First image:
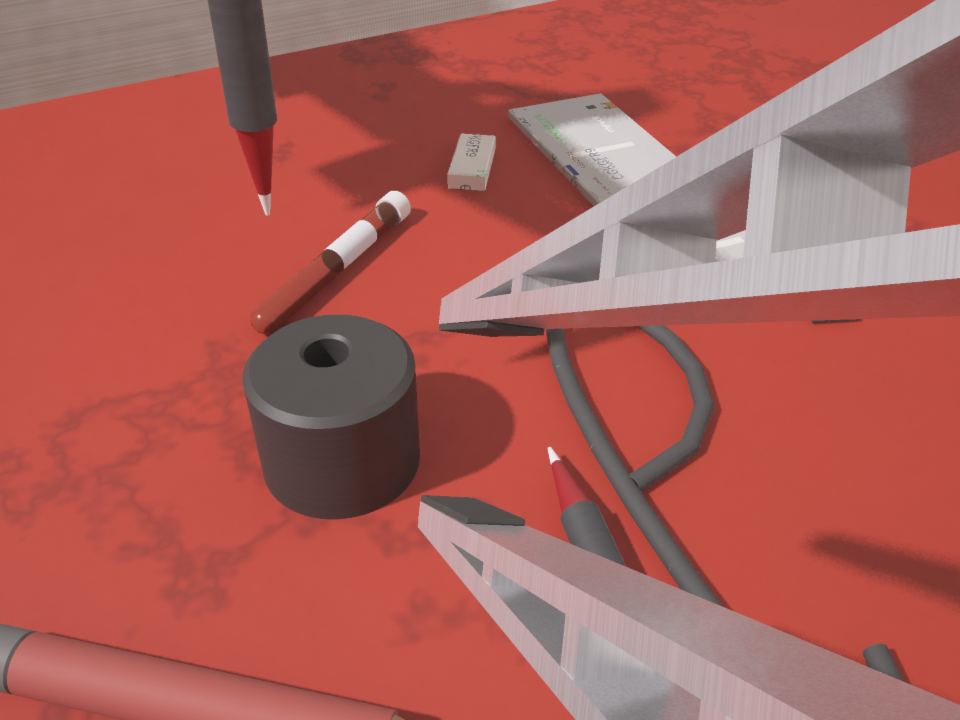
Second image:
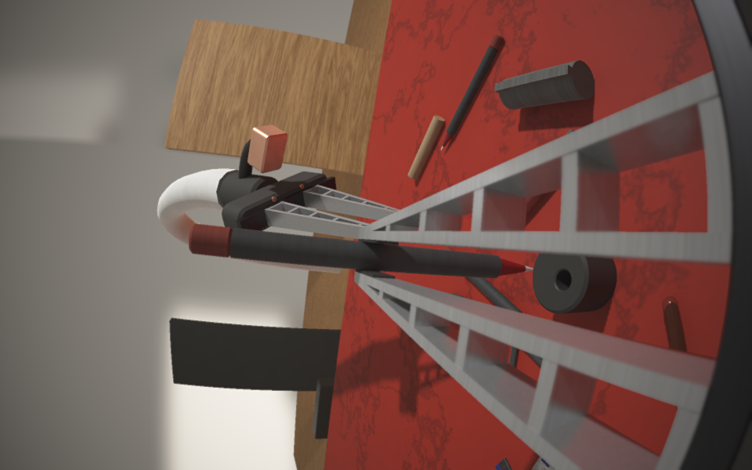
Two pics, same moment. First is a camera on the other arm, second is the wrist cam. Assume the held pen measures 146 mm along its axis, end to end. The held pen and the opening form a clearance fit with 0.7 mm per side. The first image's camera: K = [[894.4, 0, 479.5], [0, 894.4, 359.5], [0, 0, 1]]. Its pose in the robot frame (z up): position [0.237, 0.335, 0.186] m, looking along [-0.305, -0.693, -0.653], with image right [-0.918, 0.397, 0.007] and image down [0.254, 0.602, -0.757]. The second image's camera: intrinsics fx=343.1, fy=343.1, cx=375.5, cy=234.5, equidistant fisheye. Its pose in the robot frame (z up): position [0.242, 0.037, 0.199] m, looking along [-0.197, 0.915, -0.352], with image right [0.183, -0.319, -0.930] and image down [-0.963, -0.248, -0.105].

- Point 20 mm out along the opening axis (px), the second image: (540, 279)
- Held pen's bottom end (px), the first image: (267, 214)
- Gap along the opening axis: 38 mm
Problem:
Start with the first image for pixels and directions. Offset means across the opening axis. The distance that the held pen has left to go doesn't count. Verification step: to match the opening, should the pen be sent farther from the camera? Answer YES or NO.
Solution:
NO
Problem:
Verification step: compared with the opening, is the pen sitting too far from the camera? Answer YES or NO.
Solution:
YES
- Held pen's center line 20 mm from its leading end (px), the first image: (255, 137)
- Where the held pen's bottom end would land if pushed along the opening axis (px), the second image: (576, 272)
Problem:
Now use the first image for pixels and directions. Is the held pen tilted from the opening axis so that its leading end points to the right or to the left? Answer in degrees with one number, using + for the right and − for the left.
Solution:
-0.8
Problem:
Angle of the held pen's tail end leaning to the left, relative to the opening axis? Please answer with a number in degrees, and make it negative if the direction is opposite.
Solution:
-0.8
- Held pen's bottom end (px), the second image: (532, 269)
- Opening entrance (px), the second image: (562, 280)
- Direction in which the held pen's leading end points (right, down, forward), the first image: [-0.03, 0.74, 0.67]
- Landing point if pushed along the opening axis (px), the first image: (289, 338)
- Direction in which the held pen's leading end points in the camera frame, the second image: [0.94, 0.10, 0.32]
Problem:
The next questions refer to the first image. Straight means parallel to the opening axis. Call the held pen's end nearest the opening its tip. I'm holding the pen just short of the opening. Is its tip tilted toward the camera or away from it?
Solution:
Away from the camera.
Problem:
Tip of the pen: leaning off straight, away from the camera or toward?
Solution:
Away
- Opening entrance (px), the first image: (325, 350)
